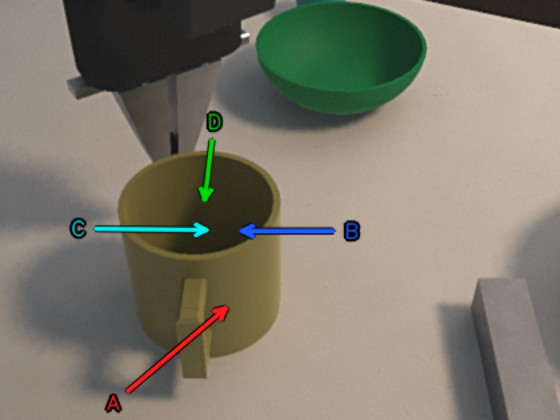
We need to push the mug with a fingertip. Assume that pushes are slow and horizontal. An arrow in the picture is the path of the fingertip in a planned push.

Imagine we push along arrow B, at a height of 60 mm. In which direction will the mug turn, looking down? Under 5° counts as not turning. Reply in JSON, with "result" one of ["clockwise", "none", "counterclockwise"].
{"result": "none"}
